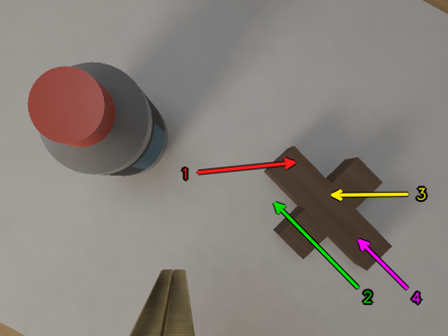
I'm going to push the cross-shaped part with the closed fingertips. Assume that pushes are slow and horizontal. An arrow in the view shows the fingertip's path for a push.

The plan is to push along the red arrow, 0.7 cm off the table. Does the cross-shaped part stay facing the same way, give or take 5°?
No
